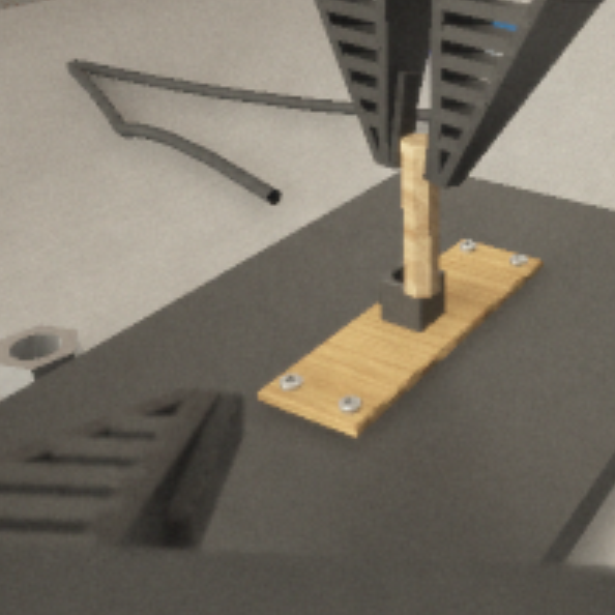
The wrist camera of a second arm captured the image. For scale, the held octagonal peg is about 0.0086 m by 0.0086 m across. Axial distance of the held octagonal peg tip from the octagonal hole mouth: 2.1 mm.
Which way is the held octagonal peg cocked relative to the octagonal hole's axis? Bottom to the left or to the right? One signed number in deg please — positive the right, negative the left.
0

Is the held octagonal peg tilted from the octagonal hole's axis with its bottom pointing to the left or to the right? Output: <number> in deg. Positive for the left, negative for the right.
0

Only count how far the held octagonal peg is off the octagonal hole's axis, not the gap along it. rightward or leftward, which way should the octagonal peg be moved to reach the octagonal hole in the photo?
leftward

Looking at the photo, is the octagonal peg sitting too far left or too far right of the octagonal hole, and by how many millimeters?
Too far right, 2.4 mm

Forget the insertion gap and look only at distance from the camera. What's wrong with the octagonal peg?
Too close to the camera.

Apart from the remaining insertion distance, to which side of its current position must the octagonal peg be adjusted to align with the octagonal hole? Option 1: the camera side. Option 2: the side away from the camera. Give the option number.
2

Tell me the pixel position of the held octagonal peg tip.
(422, 289)

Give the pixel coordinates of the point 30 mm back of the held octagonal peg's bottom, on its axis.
(420, 178)

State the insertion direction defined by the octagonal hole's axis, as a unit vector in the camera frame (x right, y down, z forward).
[-0.03, 0.88, 0.48]

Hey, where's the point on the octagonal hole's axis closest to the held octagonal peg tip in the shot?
(412, 267)

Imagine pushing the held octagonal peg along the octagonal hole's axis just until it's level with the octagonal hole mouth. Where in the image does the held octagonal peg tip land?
(422, 297)
